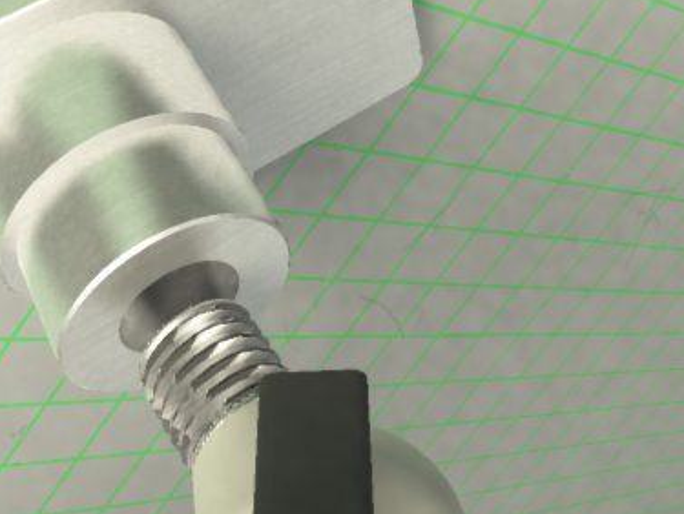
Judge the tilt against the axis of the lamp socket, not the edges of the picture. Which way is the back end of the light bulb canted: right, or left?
It's canted right.

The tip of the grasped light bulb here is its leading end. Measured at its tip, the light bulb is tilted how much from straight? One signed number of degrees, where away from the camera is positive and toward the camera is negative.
+3°

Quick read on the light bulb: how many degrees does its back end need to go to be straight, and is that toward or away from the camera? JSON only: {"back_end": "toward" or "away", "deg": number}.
{"back_end": "away", "deg": 3}

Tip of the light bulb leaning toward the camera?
No

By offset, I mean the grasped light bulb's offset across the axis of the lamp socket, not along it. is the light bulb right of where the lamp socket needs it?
no

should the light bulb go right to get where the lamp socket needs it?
yes
